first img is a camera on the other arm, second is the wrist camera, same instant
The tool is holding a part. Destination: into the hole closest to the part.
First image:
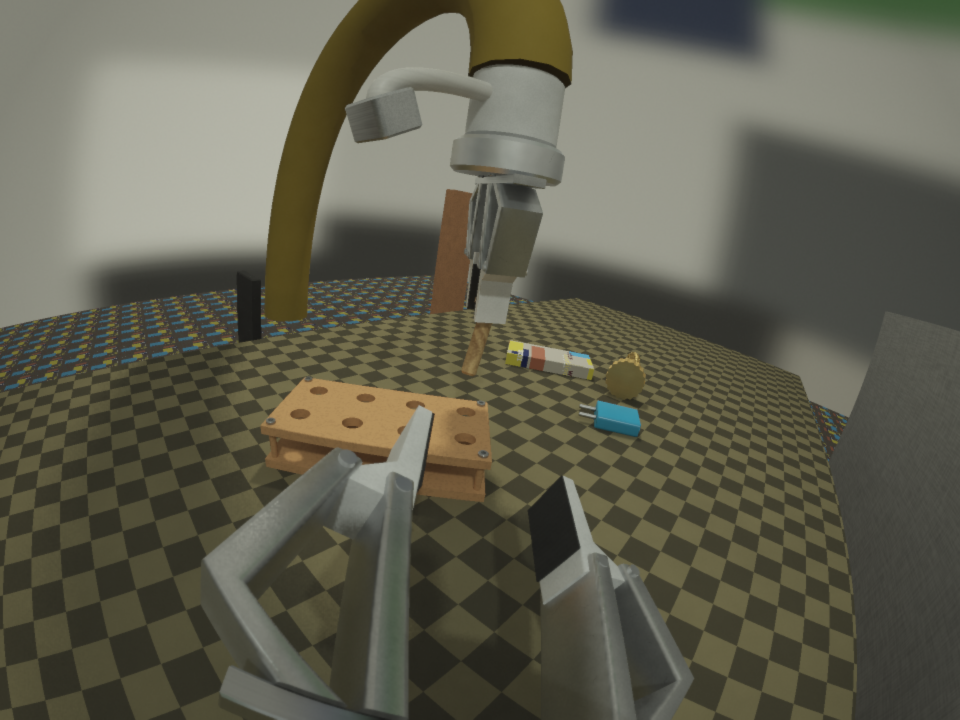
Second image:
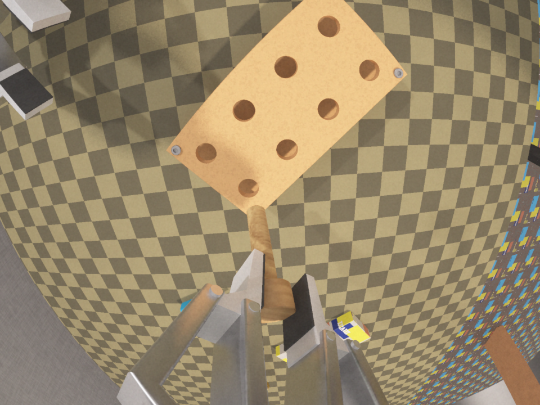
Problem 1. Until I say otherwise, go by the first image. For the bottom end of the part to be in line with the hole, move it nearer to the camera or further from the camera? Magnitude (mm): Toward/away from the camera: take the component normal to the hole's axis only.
nearer, 4.8 mm
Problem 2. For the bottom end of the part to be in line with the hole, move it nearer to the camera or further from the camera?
nearer
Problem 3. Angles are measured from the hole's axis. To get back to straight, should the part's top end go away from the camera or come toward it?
Toward
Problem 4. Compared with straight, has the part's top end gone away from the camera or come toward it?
Away
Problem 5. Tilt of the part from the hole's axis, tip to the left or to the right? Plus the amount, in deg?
left, 9°
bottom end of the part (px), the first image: [467, 374]
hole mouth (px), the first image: [466, 411]
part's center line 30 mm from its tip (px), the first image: [480, 335]
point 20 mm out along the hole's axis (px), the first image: [469, 387]
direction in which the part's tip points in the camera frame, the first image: [-0.30, 0.95, 0.00]
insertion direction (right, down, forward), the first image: [-0.15, 0.93, 0.34]
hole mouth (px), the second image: [248, 188]
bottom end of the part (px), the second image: [255, 209]
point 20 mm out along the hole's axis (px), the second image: [247, 201]
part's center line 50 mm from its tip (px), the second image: [267, 284]
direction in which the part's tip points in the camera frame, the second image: [-0.15, -0.74, 0.66]
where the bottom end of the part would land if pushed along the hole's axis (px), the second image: [256, 190]
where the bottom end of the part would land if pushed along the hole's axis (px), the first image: [462, 408]
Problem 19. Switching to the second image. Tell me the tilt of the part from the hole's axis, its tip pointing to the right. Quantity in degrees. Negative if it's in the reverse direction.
-9
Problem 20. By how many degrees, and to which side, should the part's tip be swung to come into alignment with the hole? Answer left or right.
9 degrees, right
